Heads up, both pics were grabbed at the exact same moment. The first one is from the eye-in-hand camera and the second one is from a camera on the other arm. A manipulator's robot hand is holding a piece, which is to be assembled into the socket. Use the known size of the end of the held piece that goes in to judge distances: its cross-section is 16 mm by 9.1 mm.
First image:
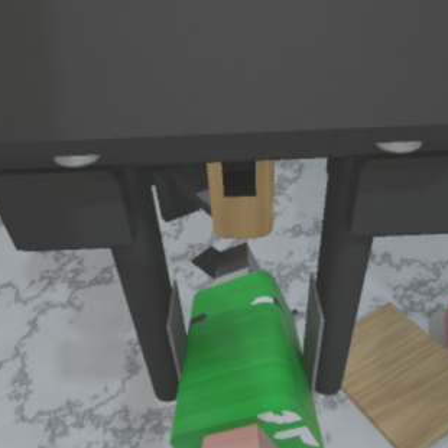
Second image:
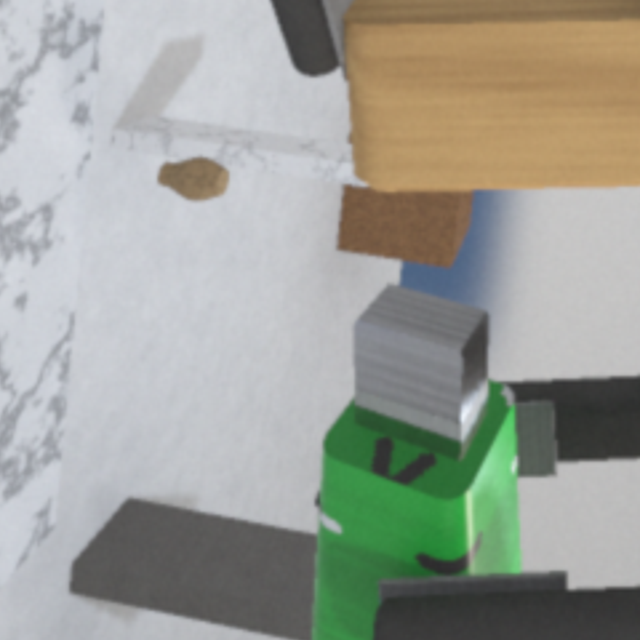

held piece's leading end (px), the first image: (243, 267)
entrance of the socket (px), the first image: (238, 169)
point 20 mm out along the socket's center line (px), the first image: (240, 206)
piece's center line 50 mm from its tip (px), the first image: (251, 426)
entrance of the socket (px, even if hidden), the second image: (548, 160)
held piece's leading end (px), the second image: (422, 315)
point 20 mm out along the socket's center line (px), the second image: (549, 296)
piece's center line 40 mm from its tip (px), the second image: (421, 550)
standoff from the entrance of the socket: 22.5 mm
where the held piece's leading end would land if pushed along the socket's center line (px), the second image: (414, 162)
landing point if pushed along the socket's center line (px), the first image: (241, 223)
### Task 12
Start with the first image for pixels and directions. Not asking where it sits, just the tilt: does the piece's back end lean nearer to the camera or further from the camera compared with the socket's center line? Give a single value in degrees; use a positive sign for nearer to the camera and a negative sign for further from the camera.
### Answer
-2.6
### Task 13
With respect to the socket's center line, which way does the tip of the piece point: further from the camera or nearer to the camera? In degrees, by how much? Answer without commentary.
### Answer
nearer, 2.6°
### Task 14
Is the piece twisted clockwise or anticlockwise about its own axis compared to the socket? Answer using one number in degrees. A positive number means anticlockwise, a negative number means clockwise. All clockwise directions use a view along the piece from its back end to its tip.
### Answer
+21.4
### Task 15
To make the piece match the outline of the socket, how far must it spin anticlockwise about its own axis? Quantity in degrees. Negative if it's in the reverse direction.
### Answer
-21.4
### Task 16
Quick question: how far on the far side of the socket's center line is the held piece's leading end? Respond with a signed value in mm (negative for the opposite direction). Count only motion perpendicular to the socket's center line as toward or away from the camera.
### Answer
+17.2
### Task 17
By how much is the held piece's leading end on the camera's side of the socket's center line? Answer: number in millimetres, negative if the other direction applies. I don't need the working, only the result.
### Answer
-17.2
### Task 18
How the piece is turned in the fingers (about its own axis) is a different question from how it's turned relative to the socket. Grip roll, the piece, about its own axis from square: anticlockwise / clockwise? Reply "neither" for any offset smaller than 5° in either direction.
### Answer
anticlockwise
